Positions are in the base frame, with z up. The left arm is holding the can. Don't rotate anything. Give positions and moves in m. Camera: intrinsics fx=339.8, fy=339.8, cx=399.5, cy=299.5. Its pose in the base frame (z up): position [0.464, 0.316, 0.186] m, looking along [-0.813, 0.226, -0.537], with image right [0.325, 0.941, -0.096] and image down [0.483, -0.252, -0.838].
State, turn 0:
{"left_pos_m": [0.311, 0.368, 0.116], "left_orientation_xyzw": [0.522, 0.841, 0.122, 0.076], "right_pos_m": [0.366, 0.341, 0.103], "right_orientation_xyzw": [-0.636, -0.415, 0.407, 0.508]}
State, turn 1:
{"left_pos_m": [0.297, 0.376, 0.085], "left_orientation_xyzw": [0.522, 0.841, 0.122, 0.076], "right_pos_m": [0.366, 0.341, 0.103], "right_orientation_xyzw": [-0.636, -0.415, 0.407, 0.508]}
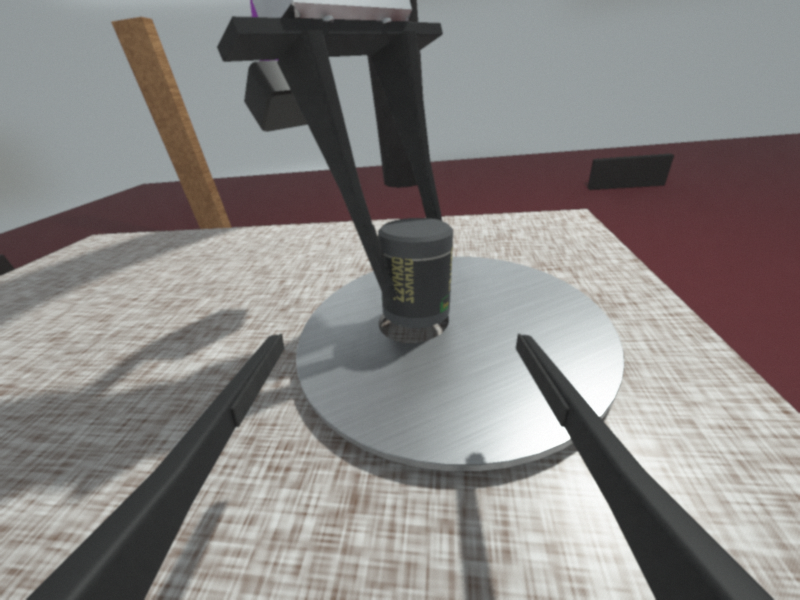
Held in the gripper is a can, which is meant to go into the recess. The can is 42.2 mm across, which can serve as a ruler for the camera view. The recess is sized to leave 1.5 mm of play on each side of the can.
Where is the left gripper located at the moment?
[0.297, 0.376, 0.085]
